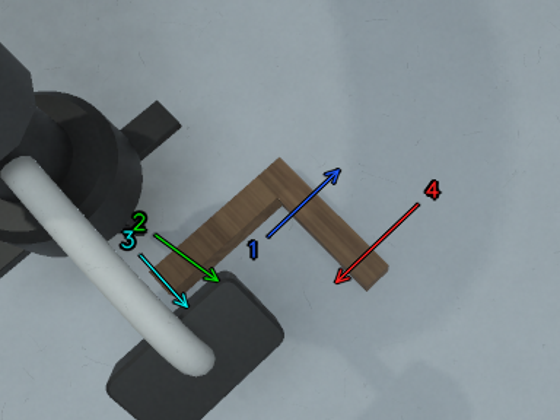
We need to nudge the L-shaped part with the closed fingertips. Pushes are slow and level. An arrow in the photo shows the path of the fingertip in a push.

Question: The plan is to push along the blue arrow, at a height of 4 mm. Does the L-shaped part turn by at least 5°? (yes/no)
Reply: no
